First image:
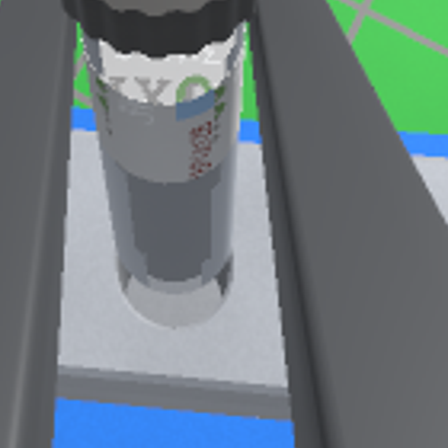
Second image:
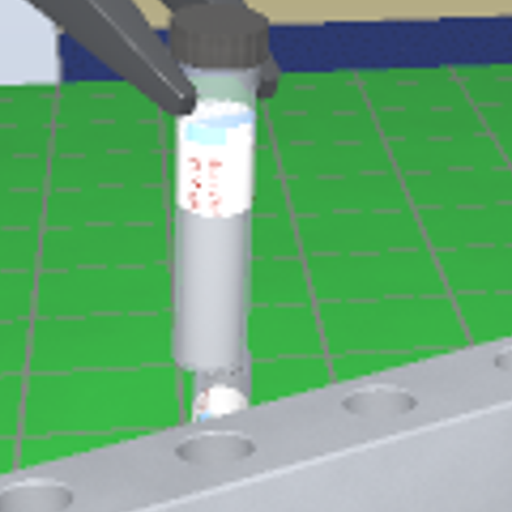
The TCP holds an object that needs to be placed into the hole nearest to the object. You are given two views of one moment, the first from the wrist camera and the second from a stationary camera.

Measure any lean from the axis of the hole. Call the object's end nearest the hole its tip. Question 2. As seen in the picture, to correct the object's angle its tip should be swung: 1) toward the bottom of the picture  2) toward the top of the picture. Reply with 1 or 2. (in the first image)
2
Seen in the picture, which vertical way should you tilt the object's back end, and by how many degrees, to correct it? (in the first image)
Down, 7°
